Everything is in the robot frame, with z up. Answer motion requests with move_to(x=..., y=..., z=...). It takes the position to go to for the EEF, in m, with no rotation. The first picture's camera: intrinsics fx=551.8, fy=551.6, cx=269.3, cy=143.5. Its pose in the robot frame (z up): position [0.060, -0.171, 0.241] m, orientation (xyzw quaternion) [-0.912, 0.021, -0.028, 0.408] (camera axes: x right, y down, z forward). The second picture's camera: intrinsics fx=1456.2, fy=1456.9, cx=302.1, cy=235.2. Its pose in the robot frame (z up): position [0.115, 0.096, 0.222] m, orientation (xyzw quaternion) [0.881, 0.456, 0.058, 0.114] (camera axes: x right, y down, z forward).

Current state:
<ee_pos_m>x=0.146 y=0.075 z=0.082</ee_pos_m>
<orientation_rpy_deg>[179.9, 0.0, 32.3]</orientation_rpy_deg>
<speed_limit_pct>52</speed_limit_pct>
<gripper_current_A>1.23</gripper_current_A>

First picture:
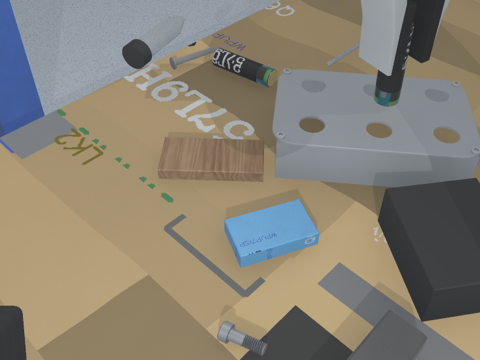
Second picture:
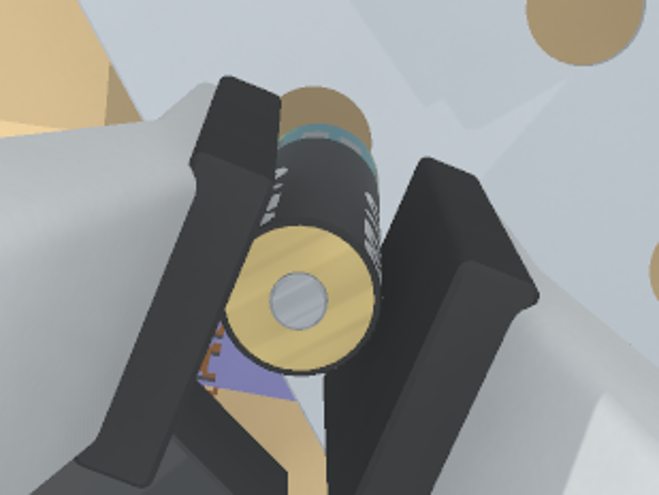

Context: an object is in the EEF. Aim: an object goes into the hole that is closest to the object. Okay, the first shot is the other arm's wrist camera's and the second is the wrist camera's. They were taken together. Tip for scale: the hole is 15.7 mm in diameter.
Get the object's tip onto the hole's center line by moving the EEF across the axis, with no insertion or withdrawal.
move_to(x=0.146, y=0.075, z=0.082)

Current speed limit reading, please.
52%
